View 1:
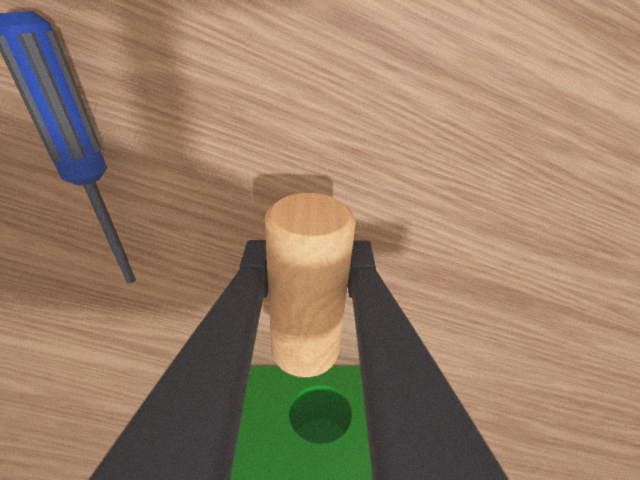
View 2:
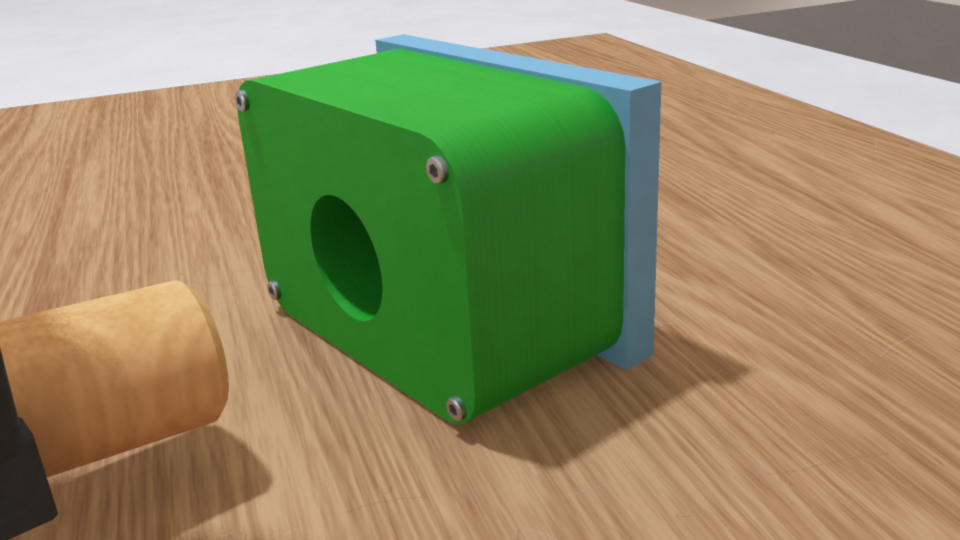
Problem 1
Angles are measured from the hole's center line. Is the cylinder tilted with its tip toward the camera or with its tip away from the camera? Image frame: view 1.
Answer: It's tilted 4° with its tip away from the camera.

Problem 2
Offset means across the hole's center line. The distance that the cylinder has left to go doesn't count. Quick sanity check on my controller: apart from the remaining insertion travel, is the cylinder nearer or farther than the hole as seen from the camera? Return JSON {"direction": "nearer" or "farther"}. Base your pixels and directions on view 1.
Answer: {"direction": "farther"}

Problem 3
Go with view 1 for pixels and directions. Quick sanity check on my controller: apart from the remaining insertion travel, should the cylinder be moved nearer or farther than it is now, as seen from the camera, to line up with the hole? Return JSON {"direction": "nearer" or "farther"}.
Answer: {"direction": "nearer"}

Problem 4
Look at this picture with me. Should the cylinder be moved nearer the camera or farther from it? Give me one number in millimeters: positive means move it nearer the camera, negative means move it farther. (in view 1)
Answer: +5 mm

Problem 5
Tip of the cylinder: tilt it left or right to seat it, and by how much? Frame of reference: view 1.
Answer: Right by 2°

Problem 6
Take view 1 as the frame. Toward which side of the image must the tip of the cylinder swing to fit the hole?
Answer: Right

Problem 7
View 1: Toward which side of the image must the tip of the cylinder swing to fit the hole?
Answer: Right

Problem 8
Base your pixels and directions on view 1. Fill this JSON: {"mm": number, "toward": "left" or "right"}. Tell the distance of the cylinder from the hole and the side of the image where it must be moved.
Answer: {"mm": 6, "toward": "right"}

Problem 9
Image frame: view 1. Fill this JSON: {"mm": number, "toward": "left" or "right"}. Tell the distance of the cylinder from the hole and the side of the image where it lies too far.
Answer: {"mm": 6, "toward": "left"}

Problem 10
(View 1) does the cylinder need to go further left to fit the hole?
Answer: no
